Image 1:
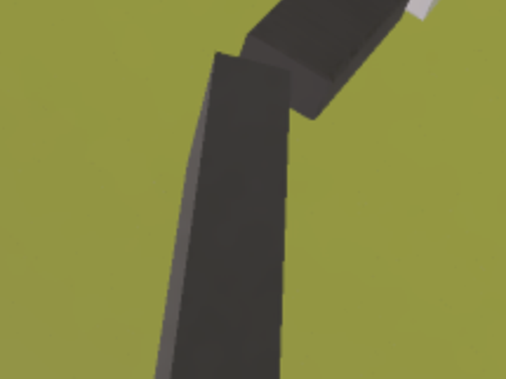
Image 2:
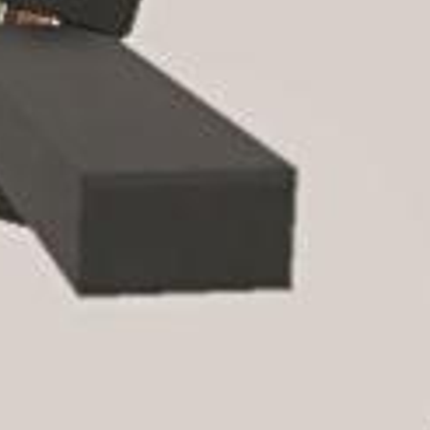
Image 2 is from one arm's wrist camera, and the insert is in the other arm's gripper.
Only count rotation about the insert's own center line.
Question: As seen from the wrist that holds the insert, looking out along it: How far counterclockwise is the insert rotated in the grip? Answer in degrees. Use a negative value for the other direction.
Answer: -16
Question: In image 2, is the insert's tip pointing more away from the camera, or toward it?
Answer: toward
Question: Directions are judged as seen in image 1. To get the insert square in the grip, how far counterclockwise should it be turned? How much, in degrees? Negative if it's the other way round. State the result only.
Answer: +16
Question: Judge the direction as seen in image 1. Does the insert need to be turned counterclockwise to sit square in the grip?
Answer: yes
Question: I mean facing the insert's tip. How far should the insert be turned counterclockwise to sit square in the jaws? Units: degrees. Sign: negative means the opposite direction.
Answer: -16
